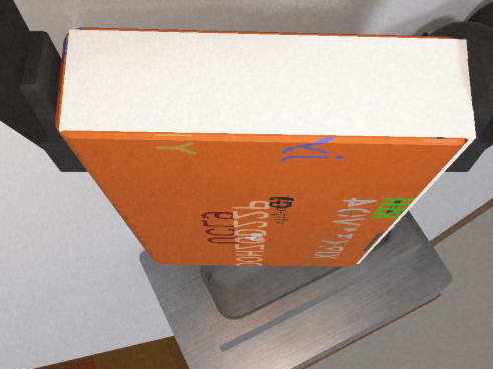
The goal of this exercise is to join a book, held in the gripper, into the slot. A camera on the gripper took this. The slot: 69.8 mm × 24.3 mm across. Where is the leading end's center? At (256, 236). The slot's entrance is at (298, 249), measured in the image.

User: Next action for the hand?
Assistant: Tilt the book's rear end 3.9° left and 4.7° to the far side, pivoting on its leading end. Roll it 27.3° counterclockwise, as seen from its rear end. Move the book 14 mm right and 5 mm to the far side. Then push it straight in.
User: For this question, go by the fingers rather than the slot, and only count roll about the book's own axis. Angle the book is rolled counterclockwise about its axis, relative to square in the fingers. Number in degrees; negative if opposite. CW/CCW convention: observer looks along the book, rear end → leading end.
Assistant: -0.1
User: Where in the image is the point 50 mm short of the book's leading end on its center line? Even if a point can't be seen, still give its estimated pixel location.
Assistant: (260, 174)
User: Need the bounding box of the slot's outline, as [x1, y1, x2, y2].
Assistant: [199, 183, 396, 320]
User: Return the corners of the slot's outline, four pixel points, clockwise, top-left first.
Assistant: (199, 263), (363, 183), (396, 235), (228, 320)
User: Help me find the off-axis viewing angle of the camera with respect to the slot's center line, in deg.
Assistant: 19.5°
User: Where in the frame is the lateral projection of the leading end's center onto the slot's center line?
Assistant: (300, 221)
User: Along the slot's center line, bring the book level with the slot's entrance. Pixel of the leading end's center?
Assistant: (259, 262)
